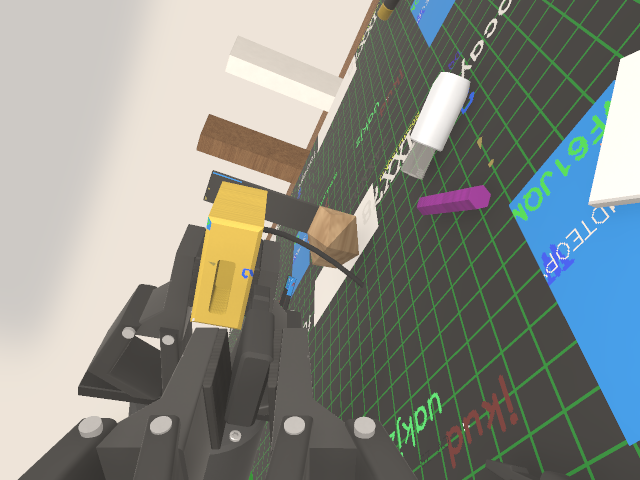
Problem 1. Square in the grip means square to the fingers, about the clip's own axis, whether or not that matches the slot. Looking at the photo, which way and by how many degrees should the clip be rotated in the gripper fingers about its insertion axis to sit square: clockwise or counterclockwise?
counterclockwise, 16°
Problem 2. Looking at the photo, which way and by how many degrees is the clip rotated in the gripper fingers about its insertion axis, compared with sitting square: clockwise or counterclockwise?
clockwise, 16°
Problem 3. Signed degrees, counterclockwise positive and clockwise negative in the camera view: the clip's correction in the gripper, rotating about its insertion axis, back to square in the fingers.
16°
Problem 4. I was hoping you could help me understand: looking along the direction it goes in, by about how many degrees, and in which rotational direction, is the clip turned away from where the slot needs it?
2° clockwise
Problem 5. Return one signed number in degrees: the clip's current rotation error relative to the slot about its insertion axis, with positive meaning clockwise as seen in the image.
2
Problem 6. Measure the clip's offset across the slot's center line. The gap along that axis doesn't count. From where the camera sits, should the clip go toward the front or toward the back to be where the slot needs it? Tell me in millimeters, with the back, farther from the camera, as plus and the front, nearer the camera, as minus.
-2.3 mm
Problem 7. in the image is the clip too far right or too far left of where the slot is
too far right
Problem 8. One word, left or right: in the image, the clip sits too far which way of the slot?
right
